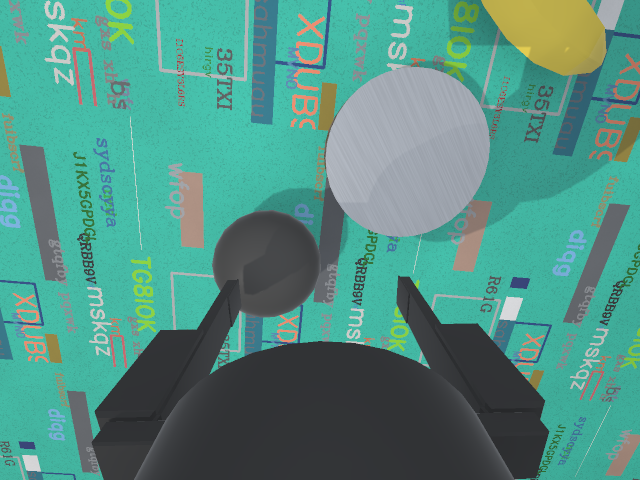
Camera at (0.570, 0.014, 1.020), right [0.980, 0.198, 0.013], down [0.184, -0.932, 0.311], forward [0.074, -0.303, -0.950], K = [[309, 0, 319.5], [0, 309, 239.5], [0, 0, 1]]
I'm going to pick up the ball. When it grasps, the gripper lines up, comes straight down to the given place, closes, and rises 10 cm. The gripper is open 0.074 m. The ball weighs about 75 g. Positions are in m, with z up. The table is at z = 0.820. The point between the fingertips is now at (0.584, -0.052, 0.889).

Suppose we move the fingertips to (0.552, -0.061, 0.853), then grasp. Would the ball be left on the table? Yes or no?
No

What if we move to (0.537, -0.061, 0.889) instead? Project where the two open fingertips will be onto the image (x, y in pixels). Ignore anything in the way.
(135, 291) and (294, 288)

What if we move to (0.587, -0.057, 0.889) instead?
(244, 302) and (399, 299)

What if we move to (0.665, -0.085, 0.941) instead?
(418, 479) and (621, 474)

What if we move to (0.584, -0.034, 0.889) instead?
(243, 256) and (406, 253)

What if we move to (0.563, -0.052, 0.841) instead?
(224, 250) and (344, 247)

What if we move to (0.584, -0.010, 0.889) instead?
(251, 206) and (423, 203)

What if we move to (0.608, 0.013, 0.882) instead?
(315, 162) and (486, 159)
